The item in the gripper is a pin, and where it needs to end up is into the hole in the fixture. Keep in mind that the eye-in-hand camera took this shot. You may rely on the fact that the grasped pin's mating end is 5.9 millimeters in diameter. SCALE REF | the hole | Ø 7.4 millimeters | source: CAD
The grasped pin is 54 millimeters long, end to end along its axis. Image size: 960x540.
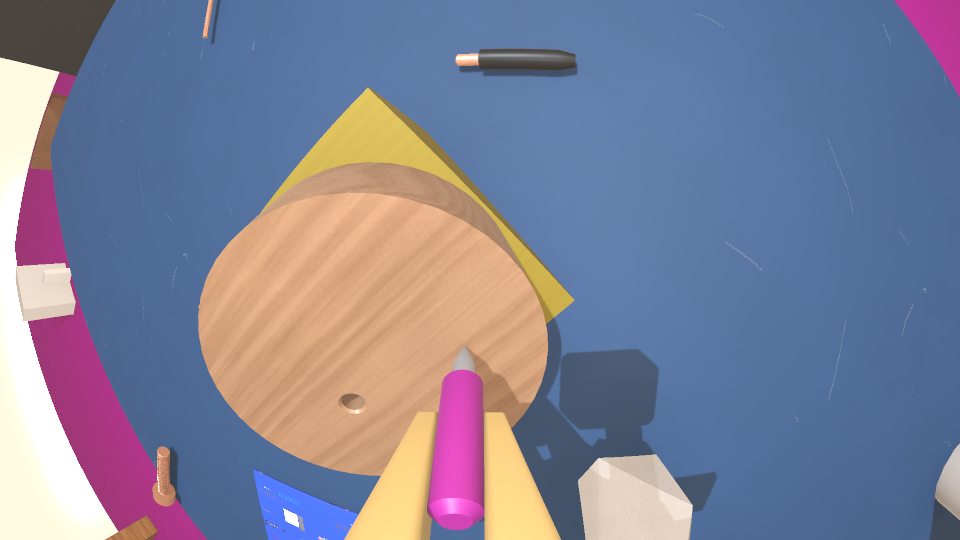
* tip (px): [464, 347]
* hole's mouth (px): [352, 403]
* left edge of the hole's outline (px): [341, 403]
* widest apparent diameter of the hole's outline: 23 px
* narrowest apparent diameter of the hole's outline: 16 px
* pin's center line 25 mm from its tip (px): [461, 409]
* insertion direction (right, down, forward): [-0.15, -0.45, 0.88]
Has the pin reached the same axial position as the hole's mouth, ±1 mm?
yes
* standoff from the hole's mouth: 0.2 mm
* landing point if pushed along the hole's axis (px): [464, 346]
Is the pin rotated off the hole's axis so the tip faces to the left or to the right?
right
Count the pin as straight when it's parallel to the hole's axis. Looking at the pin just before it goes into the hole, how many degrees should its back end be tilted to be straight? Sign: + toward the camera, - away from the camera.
-3°
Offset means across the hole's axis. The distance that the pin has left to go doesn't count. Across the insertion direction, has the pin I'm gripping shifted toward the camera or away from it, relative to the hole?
It has shifted toward the camera.
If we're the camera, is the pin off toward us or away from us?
toward us
